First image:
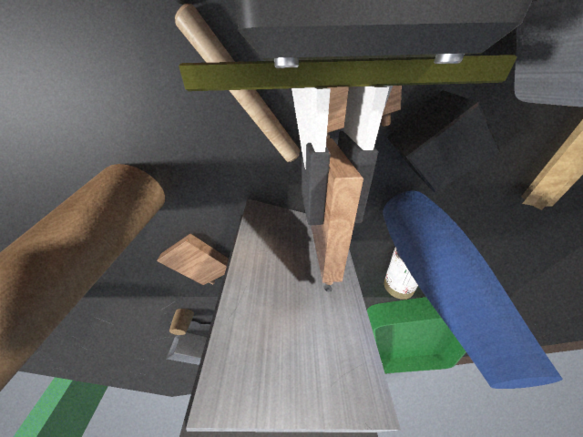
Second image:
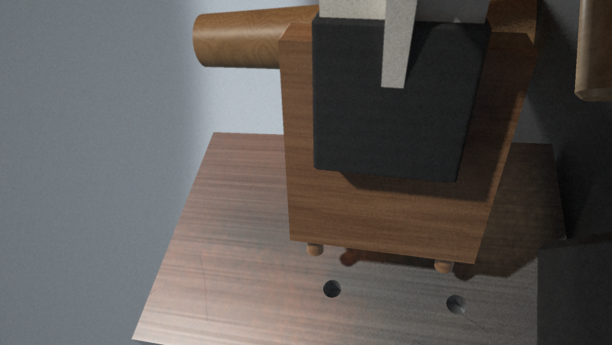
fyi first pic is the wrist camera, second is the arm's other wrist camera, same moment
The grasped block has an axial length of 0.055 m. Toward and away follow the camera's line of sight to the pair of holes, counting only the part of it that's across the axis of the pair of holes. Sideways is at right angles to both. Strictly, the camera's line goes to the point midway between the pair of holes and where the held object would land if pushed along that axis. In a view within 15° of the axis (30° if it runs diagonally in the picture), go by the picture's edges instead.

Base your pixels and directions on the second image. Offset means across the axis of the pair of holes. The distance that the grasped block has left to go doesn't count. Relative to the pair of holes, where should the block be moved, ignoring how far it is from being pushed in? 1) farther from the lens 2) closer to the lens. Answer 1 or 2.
2
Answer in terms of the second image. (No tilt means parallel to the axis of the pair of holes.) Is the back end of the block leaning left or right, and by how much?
Right, 8.1°
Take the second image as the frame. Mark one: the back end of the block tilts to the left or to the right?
right
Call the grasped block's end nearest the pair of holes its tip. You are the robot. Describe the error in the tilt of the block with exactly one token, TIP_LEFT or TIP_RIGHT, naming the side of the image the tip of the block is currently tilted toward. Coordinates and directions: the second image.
TIP_LEFT
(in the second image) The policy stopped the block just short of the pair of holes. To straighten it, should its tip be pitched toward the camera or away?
Its tip should be pitched away from the camera.
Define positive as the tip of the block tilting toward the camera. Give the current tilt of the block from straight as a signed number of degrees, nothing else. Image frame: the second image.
18.4
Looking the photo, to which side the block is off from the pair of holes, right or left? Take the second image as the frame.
Left
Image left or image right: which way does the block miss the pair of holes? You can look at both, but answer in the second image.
Image left
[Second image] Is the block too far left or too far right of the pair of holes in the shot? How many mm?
Left, 3 mm
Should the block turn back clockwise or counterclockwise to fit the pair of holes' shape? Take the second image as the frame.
clockwise
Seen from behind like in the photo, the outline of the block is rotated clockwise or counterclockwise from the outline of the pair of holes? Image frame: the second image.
counterclockwise
